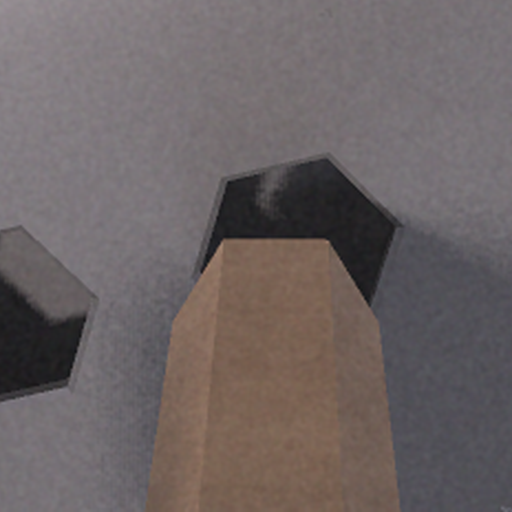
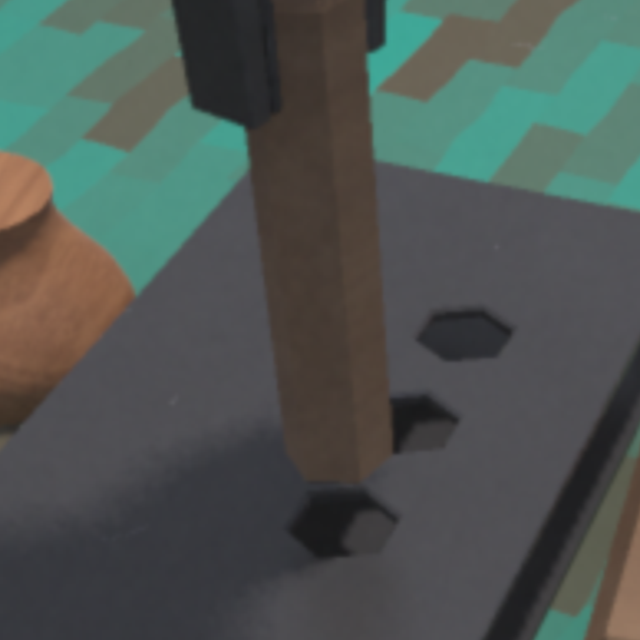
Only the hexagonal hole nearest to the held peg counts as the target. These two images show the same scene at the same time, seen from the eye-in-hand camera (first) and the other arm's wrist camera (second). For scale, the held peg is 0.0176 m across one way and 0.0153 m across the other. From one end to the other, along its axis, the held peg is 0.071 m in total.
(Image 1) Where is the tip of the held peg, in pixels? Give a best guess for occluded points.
[275, 316]

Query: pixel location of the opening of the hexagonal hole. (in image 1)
[298, 252]

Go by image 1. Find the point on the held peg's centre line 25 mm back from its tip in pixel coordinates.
[273, 476]

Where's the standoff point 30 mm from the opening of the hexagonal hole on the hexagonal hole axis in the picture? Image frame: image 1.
[305, 407]

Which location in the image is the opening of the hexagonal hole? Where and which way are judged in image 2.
[343, 521]

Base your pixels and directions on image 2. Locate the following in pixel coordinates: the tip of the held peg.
[339, 458]

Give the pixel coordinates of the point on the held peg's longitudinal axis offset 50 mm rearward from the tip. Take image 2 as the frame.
[309, 145]

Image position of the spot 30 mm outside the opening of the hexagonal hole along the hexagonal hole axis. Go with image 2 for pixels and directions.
[331, 362]

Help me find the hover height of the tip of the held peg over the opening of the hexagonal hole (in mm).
10.7 mm

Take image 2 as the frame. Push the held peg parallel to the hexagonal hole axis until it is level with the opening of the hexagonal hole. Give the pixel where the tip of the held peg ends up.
[343, 511]

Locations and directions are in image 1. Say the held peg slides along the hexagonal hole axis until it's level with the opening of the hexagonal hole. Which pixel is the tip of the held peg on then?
[275, 267]

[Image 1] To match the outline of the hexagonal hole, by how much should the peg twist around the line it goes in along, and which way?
Anticlockwise, 14°.

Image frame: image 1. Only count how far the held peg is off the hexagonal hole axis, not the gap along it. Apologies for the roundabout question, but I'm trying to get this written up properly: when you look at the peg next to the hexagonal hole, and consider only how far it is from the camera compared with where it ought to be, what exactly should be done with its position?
Move it closer to the camera

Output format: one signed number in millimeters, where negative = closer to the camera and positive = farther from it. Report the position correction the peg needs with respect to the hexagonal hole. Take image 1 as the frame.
-1.4

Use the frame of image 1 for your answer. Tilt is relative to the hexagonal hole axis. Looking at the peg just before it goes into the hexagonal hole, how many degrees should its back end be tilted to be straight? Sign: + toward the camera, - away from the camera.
+2°

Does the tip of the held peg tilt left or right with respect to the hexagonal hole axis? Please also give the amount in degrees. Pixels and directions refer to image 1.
right, 1°
